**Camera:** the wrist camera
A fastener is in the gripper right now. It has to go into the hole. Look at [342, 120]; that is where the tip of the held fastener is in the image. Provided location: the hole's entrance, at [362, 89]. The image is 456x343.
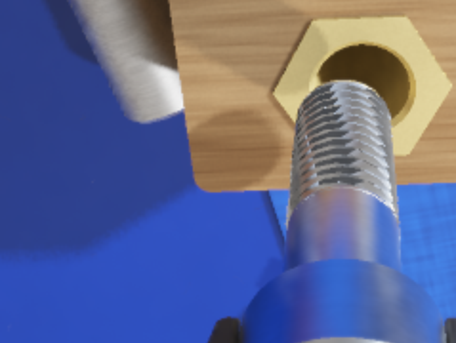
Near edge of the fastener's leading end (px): [342, 81]
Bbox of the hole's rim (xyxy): [314, 46, 410, 131]
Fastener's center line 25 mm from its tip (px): [342, 185]
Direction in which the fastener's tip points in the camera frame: [0.01, -0.55, 0.84]
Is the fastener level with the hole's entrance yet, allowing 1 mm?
No
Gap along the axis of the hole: 13 mm
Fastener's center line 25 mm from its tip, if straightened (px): [342, 185]
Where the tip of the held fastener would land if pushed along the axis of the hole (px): [342, 90]
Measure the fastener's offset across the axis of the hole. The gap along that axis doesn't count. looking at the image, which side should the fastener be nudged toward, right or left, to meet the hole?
right
